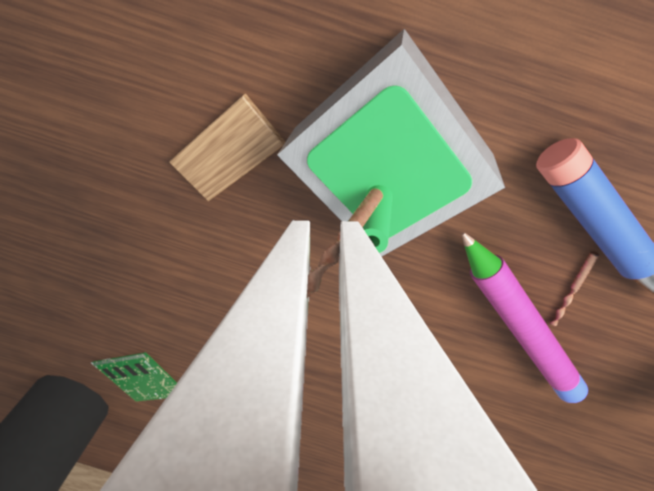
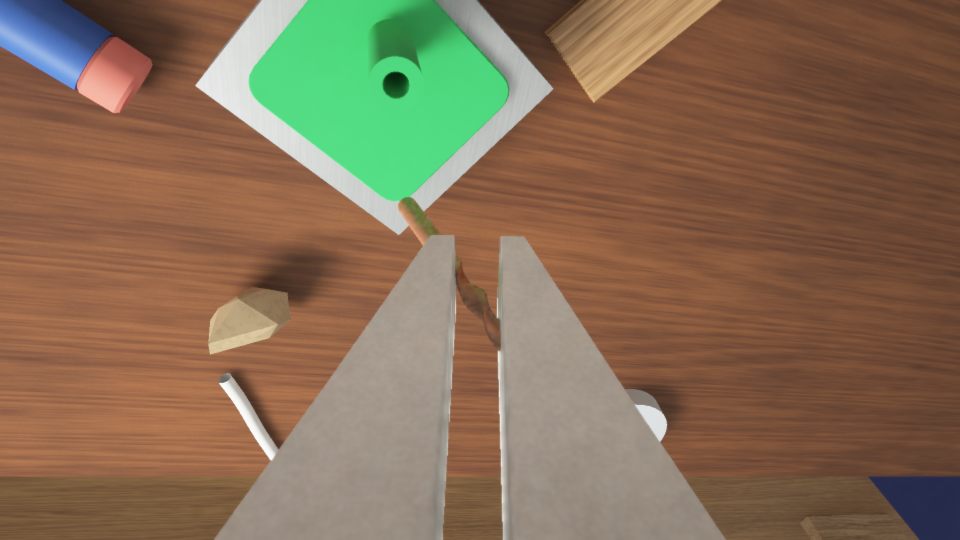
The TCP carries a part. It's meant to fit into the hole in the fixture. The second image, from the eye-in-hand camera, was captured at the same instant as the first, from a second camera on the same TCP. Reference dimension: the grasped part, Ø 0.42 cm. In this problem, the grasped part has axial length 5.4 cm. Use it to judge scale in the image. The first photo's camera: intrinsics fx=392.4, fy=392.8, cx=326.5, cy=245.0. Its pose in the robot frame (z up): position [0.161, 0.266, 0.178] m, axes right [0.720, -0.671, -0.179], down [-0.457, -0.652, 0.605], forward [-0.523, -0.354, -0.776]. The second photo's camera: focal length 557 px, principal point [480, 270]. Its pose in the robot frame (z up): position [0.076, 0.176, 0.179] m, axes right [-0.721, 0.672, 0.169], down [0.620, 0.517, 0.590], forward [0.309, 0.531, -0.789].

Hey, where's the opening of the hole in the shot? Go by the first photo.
[372, 241]

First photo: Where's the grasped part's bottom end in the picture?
[376, 194]

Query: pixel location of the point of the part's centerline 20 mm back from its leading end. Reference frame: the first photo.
[351, 229]

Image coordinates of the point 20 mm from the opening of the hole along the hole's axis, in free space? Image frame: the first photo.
[366, 279]

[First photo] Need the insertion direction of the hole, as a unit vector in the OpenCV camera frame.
[0.18, -0.61, 0.78]

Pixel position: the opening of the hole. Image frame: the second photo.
[396, 85]

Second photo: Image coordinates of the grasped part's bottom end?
[406, 204]

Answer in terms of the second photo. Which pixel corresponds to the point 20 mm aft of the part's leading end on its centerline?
[440, 250]

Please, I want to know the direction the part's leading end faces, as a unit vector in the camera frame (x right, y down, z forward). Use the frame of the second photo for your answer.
[-0.42, -0.53, 0.73]

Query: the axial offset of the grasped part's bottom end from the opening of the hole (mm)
7

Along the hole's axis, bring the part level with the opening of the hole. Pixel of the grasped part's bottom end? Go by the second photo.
[404, 189]

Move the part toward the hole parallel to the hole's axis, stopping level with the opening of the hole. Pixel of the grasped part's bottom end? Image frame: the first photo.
[378, 182]

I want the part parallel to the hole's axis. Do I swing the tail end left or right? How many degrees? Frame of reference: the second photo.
15 deg left

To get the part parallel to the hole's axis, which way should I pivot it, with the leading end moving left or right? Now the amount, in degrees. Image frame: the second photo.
15 deg right

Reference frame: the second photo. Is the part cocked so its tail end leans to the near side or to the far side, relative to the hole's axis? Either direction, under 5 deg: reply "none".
none

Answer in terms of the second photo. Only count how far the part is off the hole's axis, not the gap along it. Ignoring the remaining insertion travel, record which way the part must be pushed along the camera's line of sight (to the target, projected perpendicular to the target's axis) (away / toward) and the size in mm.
Toward, 24 mm

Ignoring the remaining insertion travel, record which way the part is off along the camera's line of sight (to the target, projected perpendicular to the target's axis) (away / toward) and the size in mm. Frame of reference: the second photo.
Away, 24 mm
